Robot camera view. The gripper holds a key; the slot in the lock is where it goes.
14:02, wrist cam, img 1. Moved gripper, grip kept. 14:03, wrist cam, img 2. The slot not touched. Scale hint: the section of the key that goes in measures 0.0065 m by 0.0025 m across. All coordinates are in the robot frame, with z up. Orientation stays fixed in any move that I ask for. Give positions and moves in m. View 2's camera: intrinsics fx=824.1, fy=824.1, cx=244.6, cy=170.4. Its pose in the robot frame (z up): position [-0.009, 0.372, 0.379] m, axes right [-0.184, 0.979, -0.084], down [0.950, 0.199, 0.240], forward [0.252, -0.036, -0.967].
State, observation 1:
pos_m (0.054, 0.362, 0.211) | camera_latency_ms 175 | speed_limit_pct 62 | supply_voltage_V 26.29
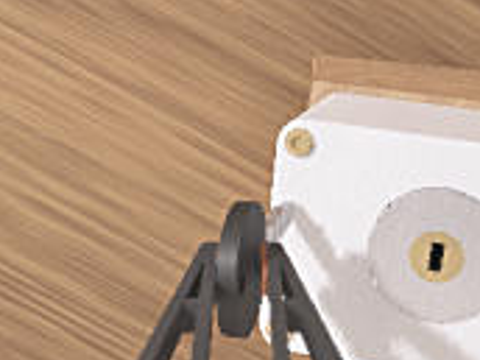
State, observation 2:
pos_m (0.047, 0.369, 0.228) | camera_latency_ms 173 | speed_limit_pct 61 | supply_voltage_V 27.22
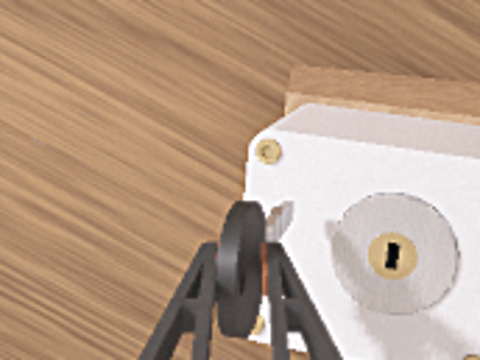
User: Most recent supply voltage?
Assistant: 27.22 V

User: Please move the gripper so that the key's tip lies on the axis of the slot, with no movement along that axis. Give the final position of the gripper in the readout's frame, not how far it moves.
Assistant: (0.058, 0.394, 0.233)

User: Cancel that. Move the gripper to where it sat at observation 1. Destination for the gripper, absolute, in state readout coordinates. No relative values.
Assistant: (0.054, 0.362, 0.211)
